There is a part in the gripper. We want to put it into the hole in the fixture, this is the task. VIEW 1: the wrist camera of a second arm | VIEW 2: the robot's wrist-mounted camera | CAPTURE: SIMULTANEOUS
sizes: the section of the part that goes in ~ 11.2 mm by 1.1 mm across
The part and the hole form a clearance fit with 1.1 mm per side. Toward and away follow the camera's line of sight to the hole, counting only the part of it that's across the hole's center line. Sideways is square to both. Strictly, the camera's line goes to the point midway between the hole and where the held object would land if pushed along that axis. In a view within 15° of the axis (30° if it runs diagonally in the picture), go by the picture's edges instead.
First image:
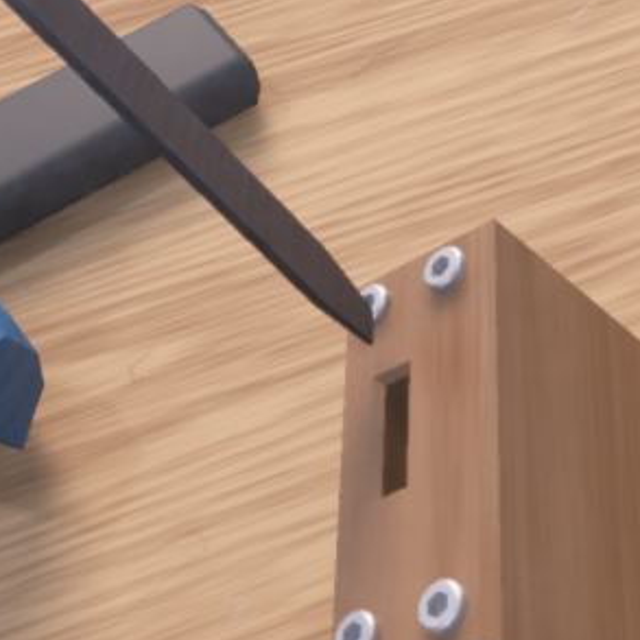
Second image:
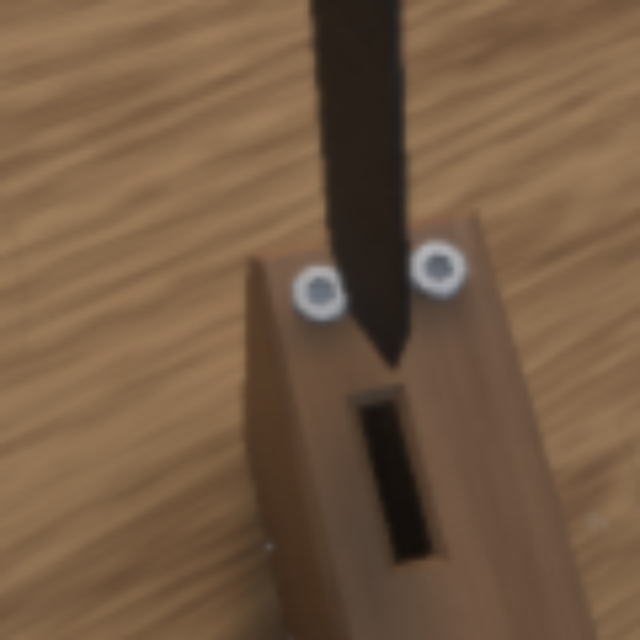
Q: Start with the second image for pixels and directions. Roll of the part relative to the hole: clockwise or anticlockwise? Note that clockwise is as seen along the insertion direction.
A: Anticlockwise
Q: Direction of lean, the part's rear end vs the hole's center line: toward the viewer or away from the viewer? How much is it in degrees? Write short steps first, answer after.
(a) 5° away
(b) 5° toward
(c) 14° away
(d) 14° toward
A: If it were straight, the part would be seen about 19° from end-on
It's seen about 33° from end-on
Its rear end leans 33 - 19 = 14° away from the viewer, so its tip points toward the viewer
Answer: c
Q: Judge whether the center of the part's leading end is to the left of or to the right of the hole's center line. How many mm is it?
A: Left, 4.4 mm
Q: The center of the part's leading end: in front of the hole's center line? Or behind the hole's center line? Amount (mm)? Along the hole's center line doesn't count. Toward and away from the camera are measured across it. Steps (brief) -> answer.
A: The second image: tip at x=372, y=339, hole at x=396, y=477
The first image: tip at x=371, y=327, hole at x=389, y=431
Let g be the gap along the axis, d the offset away from the second image's camera, and s the offset to the right in the second image
s ≈ -4.4 mm
In the second image it looks 10.2 mm out along the axis: 0.26 g + 0.96 d + 0.04 s = 10.2
In the first image it looks 7.2 mm out along the axis: 0.78 g + 0.18 d - 0.6 s = 7.2
Solving: g = 3.6 mm, d = 9.8 mm
Answer: Behind, 9.8 mm
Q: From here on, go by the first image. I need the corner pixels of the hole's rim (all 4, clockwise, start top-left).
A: x=379, y=381, x=403, y=370, x=400, y=483, x=375, y=494
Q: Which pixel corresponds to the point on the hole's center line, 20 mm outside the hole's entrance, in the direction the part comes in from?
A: x=243, y=341
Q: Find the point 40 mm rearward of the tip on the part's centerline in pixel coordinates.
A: x=73, y=29
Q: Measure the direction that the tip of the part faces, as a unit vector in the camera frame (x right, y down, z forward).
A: [0.59, 0.62, 0.52]
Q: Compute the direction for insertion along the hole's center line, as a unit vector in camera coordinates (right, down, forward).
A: [0.59, 0.41, 0.70]
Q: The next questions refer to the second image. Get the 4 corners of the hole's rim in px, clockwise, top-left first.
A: x=357, y=403, x=395, y=395, x=436, y=554, x=396, y=562
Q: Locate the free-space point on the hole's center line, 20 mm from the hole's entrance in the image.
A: x=414, y=407
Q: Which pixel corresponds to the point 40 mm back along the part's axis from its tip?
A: x=354, y=21
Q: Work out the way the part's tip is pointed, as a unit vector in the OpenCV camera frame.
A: [0.08, 0.69, 0.72]
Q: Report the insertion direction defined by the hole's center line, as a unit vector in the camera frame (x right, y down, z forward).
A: [0.00, 0.47, 0.88]
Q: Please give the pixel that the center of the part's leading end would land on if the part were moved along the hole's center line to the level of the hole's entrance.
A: x=369, y=353
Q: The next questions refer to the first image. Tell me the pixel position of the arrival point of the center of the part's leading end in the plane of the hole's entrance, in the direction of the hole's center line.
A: x=394, y=343
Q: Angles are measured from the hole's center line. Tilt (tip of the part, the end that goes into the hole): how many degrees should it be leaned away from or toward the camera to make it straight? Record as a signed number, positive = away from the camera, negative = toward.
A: 12°
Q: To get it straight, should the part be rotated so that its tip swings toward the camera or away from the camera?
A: Away from the camera
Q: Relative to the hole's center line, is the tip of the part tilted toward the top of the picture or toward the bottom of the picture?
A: Down
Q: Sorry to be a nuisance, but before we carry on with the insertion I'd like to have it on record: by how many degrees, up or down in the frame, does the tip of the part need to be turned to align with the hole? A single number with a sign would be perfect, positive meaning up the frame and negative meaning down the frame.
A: +10°
